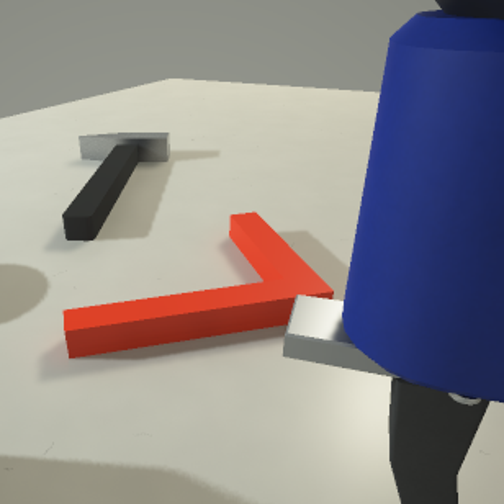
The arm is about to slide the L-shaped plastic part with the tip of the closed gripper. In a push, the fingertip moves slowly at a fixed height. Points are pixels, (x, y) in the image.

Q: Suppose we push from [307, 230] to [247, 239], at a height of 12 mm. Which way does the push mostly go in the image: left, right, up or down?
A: left

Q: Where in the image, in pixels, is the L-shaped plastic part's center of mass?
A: [230, 286]

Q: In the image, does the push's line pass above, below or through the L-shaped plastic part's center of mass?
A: Above it

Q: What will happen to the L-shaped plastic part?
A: It slides, and turns counterclockwise by about 15° (seen from above).
